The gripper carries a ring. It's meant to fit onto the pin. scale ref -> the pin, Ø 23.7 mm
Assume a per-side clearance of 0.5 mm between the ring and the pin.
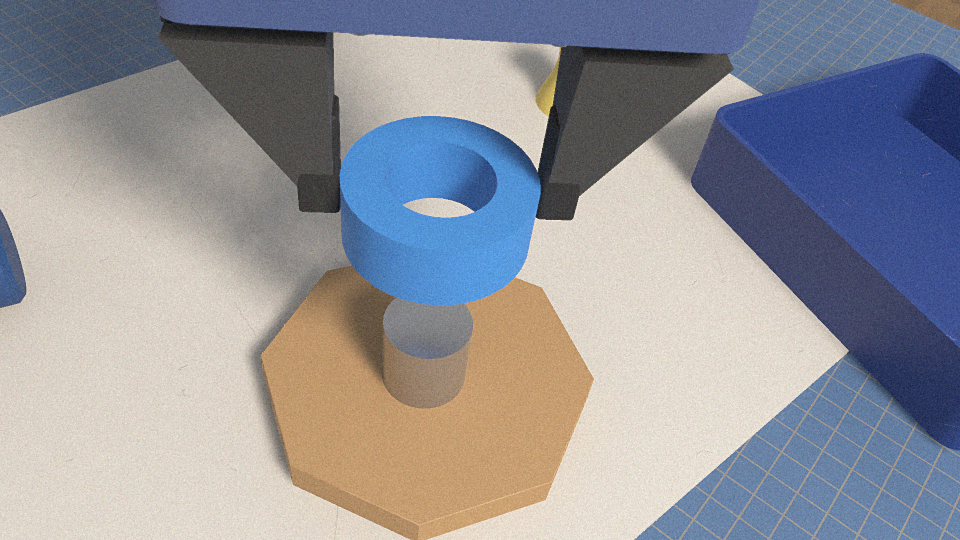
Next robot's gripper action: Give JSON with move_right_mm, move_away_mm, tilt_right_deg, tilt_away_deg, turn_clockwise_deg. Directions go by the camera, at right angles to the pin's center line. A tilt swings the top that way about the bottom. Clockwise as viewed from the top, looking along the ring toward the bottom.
{"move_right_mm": 0.0, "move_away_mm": -0.4, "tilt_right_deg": 0, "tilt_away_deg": 0, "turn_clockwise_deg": 0}
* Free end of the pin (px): (428, 322)
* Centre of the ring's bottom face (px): (436, 234)
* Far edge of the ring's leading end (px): (441, 172)
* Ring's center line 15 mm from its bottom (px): (440, 186)
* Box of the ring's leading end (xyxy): [341, 172, 528, 306]
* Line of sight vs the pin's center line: 38.6°
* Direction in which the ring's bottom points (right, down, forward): [-0.10, 0.67, 0.73]
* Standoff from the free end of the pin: 32.6 mm
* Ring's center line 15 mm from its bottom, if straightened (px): (440, 186)
